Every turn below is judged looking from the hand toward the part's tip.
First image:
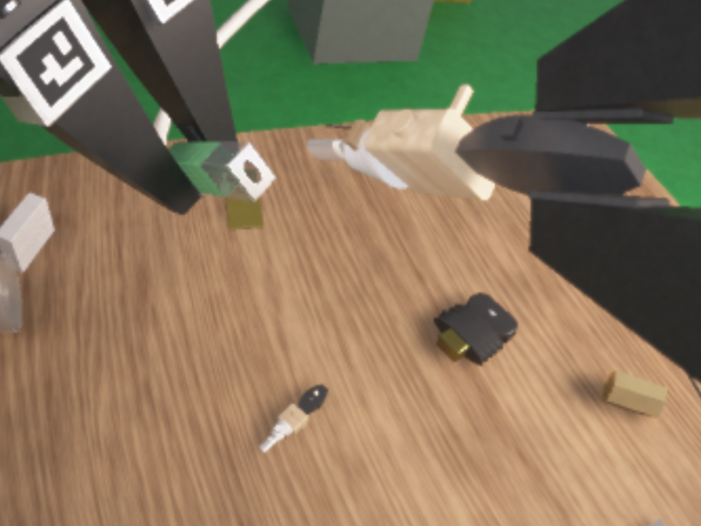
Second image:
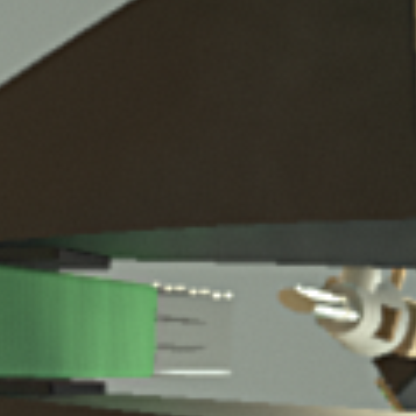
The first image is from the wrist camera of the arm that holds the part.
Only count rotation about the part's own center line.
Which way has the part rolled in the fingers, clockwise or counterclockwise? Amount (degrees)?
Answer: clockwise, 31°
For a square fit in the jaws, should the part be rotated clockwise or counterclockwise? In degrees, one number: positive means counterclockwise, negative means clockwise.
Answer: 31
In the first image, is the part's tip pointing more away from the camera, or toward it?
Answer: away
